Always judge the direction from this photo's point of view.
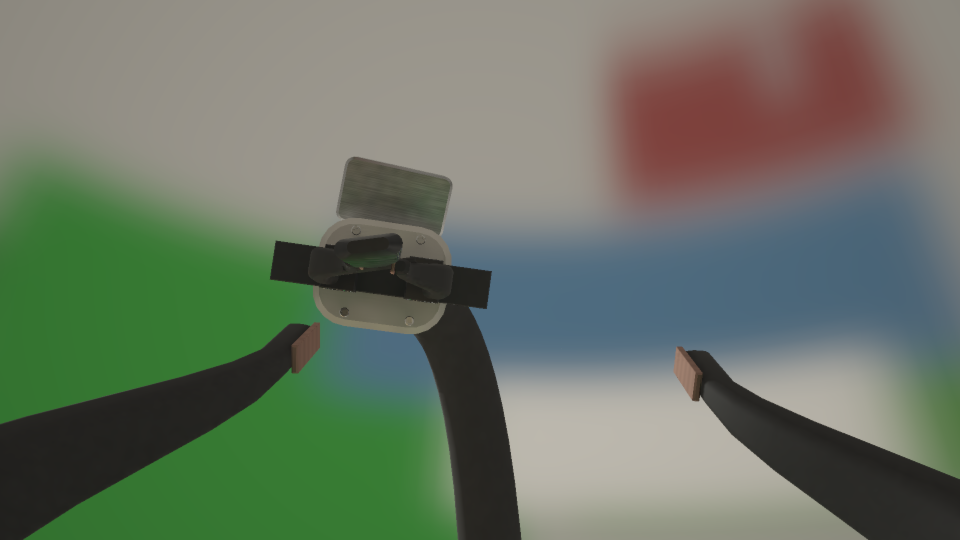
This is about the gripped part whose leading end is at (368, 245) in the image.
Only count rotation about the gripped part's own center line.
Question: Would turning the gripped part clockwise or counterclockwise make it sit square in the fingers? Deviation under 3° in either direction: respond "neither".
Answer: Clockwise
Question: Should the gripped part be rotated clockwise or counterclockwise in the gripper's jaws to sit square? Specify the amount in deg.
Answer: Clockwise, 16°
